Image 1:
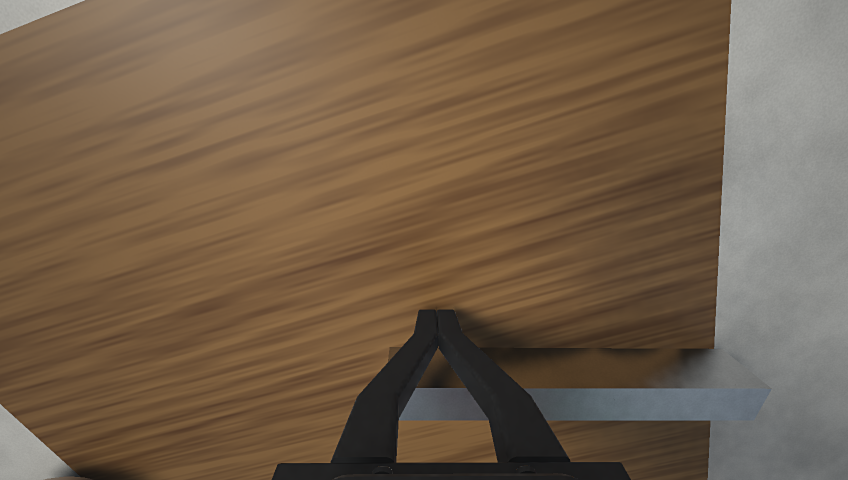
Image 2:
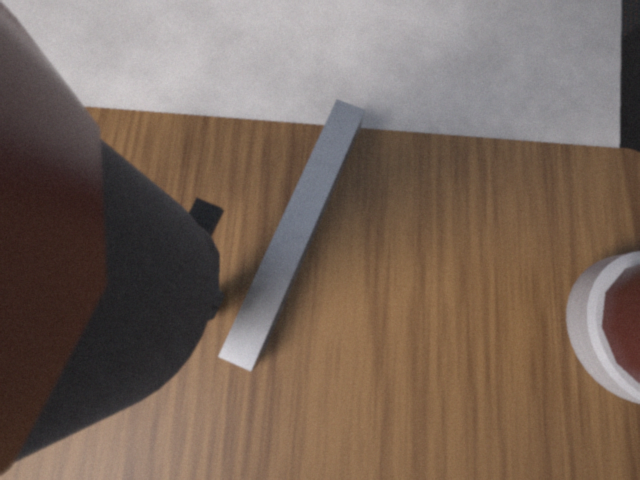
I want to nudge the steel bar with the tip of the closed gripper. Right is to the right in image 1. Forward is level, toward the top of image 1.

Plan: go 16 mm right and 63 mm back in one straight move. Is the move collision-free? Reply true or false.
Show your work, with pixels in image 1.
Path of the gripper's tip: [436, 318] to [464, 416]
Height above the table: 5 mm to 5 mm
After 16 mm, a finger hits the steel bar at [415, 388].
Answer: false
